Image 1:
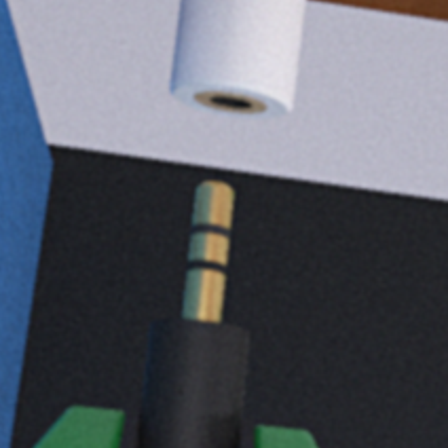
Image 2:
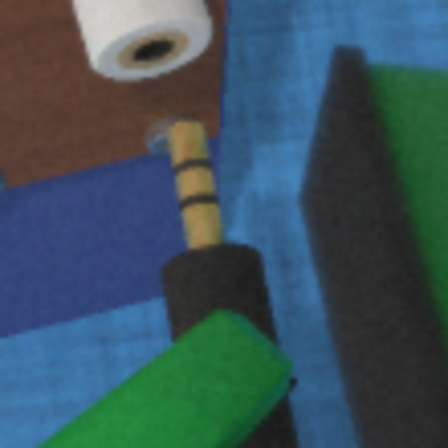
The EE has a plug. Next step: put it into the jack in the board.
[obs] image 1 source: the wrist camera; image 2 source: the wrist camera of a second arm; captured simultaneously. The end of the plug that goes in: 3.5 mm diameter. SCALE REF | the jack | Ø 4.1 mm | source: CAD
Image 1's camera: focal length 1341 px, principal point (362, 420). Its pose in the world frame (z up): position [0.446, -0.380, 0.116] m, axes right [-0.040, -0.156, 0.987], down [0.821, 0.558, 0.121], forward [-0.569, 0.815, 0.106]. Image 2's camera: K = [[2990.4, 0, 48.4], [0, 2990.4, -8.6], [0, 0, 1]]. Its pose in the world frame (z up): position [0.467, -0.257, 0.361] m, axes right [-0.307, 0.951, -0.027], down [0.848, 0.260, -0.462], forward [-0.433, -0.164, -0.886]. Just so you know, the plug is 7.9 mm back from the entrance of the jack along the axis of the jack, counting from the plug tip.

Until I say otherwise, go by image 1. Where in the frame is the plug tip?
(215, 185)

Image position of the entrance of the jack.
(230, 102)

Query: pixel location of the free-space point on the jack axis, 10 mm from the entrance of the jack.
(217, 206)

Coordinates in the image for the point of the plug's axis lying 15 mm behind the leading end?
(199, 340)

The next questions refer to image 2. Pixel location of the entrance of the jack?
(153, 50)

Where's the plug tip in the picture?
(184, 125)

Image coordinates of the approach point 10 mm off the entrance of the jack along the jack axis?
(182, 145)

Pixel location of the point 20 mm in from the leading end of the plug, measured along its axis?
(222, 327)

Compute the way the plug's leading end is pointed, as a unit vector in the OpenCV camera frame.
[-0.15, -0.87, 0.48]

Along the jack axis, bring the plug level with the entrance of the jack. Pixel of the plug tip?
(160, 50)

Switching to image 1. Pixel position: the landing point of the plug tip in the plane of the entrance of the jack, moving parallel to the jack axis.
(225, 103)

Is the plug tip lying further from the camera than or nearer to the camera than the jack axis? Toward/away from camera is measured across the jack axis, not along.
further

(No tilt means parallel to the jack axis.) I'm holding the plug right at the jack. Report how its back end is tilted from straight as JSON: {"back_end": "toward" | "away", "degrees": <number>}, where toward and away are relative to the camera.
{"back_end": "toward", "degrees": 6}

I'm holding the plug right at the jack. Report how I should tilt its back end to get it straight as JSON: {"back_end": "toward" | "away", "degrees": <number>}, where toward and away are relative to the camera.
{"back_end": "away", "degrees": 6}

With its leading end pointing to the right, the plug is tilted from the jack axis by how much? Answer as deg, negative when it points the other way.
-1
